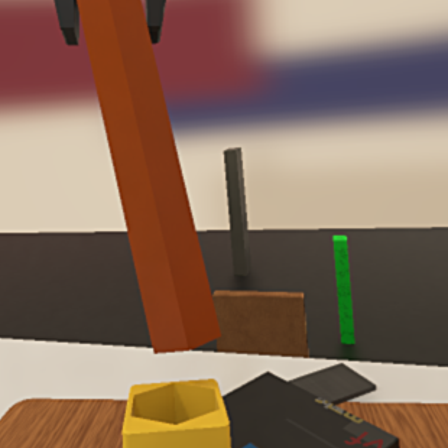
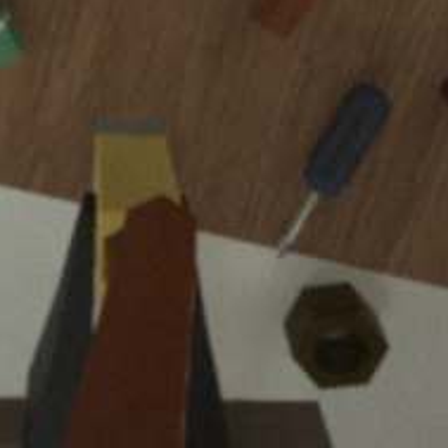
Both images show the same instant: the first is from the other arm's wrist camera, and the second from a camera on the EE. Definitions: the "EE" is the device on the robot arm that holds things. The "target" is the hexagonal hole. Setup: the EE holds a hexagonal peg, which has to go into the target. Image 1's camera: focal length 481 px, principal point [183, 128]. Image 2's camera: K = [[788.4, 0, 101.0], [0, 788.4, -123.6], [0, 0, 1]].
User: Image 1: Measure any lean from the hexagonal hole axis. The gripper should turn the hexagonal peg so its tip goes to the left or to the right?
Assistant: So the tip goes to the left.
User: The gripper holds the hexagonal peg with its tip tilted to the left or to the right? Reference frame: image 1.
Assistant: The tip is tilted to the right.
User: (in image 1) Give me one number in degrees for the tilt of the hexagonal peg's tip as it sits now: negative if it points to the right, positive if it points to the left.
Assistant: -10.2°
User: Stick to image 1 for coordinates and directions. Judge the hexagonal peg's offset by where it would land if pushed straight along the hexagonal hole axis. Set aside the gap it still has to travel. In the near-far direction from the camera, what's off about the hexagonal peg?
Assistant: It's too far from the camera.
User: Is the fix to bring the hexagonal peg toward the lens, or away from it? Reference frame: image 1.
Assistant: Toward the lens, 12.6 mm.
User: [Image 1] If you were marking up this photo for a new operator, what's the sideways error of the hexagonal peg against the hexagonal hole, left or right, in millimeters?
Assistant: Right, 3.8 mm
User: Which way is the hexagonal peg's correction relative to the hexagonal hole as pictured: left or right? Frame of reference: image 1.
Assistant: Left
